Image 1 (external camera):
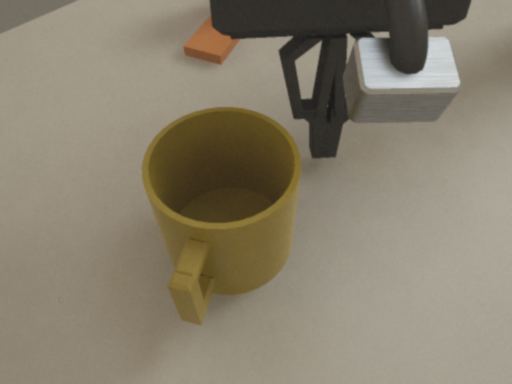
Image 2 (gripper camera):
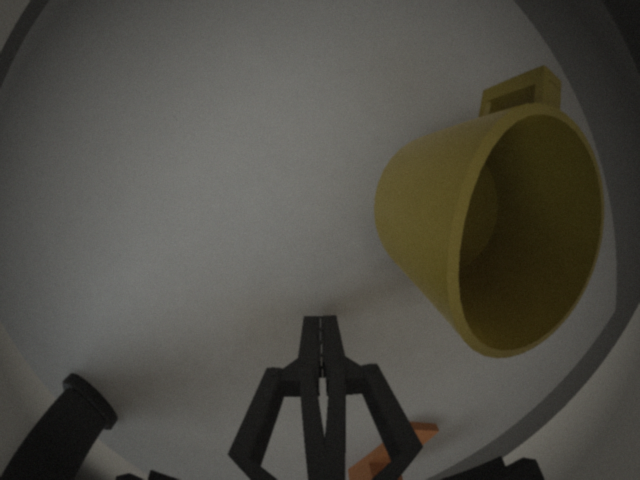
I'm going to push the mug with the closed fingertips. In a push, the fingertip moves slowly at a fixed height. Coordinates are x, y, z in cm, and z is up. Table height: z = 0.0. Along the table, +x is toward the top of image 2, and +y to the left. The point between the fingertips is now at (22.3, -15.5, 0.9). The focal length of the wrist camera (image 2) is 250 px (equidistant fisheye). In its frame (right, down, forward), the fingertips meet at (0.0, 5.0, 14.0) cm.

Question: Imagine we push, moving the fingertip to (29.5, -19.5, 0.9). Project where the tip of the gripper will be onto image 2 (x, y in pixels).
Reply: (396, 201)

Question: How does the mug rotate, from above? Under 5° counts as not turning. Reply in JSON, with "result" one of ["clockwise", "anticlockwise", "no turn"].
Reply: {"result": "clockwise"}
